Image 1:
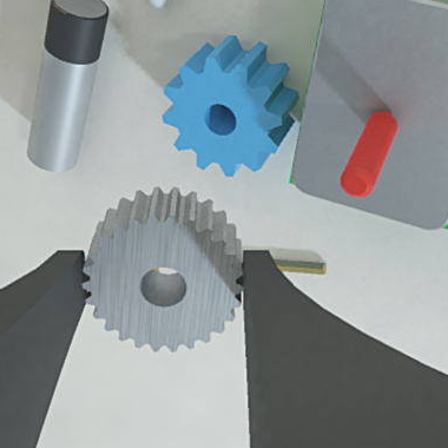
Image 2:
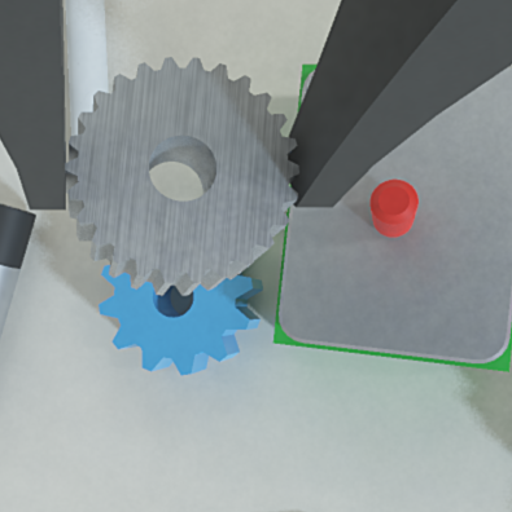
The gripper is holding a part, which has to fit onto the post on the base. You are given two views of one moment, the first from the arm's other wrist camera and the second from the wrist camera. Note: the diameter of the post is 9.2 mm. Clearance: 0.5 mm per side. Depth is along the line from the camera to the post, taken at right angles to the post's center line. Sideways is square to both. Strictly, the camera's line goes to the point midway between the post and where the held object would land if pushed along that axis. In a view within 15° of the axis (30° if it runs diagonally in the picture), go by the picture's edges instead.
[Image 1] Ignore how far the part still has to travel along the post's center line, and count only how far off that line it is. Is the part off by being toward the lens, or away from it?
Away from the lens, 15.2 mm.
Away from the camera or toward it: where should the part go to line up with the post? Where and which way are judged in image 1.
Toward it
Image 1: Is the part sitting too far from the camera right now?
Yes
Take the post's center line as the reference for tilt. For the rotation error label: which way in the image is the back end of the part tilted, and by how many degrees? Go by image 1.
Right, 16°
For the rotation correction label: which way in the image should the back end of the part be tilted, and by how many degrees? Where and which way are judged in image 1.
Left, 16°
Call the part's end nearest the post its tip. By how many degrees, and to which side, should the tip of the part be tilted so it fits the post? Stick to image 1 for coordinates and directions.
16° to the right
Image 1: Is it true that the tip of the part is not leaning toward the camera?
Yes
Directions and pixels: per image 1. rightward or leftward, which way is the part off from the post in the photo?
leftward
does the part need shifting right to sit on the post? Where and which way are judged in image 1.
yes
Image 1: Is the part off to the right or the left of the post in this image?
The left
